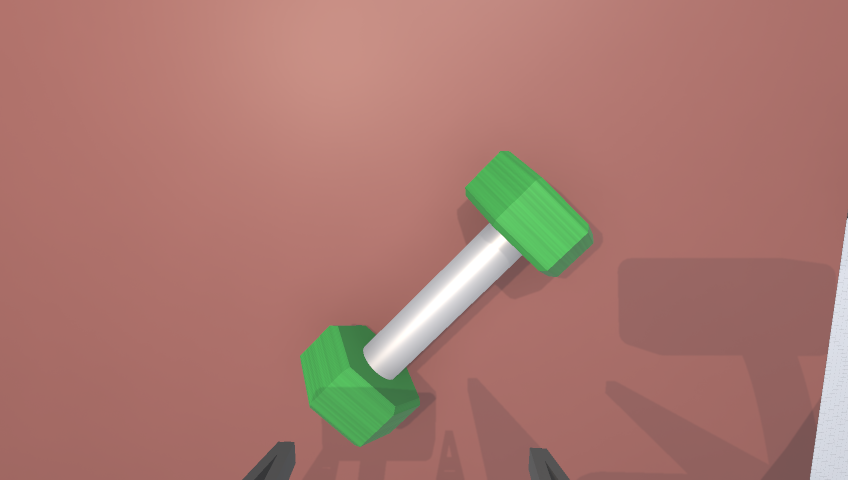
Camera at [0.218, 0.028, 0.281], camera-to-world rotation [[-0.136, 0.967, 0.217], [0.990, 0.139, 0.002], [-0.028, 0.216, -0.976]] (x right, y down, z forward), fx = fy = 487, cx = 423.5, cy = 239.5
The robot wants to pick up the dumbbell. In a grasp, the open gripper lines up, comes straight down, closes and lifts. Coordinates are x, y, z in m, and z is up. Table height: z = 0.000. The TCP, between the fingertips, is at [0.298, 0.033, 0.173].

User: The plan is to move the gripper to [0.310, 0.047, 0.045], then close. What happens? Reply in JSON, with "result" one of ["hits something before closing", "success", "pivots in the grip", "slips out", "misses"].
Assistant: {"result": "misses"}

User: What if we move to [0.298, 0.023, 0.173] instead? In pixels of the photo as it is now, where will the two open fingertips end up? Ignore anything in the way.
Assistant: [256, 447] and [489, 452]

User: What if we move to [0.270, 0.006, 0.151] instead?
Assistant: [231, 304] and [439, 307]
